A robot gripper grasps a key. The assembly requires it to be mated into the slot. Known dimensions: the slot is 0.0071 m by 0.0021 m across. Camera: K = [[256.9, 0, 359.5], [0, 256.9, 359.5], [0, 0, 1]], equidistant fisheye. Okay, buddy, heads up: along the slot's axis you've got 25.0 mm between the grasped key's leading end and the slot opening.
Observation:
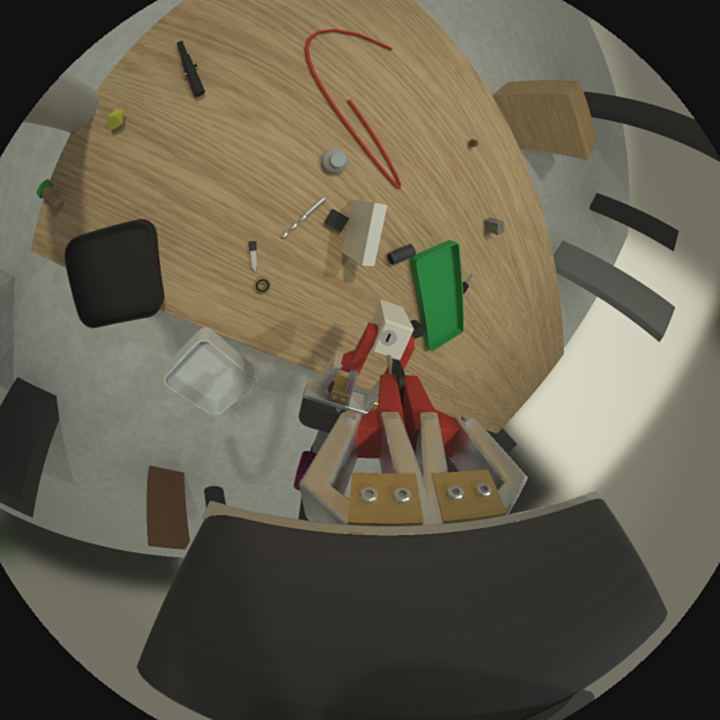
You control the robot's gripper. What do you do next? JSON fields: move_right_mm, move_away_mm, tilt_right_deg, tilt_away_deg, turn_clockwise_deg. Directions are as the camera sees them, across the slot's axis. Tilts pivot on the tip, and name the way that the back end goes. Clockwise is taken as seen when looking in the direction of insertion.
{"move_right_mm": 2.6, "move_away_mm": -2.9, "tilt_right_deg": -4, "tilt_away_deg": 0, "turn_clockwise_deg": 18}
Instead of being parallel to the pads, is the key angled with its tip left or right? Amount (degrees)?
5° left
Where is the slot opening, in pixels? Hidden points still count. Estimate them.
(388, 337)
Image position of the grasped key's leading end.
(388, 357)
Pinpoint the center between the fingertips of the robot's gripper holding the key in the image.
(398, 388)
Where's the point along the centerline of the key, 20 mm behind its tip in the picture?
(392, 371)
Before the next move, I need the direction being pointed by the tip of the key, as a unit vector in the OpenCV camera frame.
[-0.03, -0.43, 0.90]
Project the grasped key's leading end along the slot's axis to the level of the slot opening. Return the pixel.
(385, 342)
